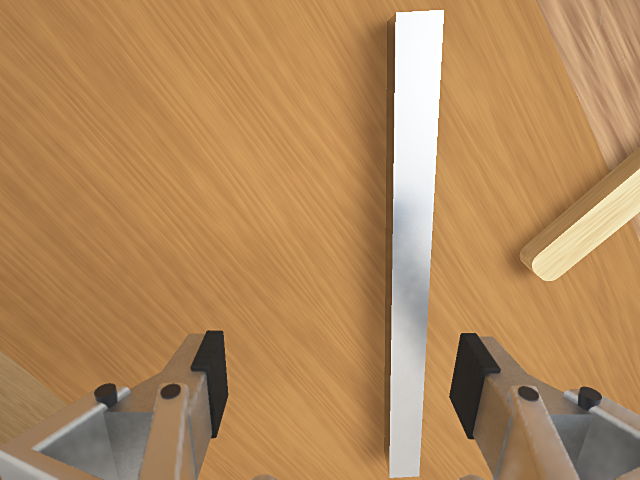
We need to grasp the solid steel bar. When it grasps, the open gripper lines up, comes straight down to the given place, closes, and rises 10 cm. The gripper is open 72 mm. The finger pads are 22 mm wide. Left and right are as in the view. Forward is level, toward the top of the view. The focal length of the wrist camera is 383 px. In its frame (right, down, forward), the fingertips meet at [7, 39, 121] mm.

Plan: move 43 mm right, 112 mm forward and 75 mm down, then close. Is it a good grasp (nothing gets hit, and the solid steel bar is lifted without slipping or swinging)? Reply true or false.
false

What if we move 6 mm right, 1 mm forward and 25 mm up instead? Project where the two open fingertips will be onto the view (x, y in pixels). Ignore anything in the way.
[230, 424] and [513, 426]
